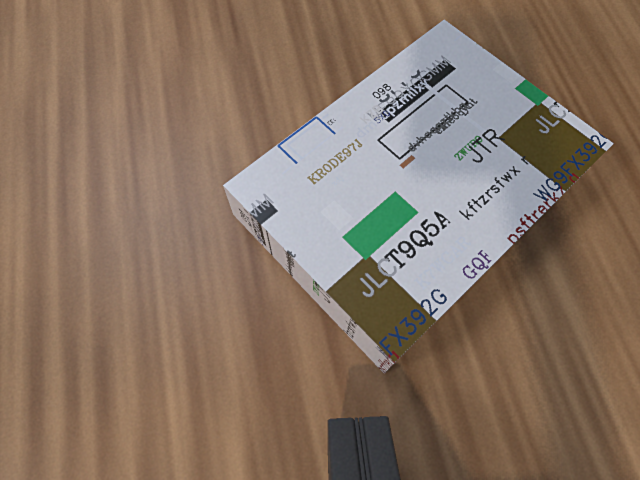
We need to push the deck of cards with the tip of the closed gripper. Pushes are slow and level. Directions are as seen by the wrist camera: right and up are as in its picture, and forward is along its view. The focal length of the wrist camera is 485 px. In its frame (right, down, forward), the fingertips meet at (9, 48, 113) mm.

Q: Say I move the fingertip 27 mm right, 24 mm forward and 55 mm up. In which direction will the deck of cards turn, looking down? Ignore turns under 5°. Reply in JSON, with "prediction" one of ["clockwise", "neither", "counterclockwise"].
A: {"prediction": "counterclockwise"}

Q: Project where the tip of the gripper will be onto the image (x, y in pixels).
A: (445, 212)

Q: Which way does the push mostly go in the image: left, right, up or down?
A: up

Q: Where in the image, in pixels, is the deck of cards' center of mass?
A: (416, 180)

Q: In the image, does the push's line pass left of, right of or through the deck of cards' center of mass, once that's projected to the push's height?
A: Right of it

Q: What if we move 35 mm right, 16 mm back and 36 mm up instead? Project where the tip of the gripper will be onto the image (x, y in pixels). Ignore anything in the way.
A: (539, 296)

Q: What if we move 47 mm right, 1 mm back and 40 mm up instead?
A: (559, 273)
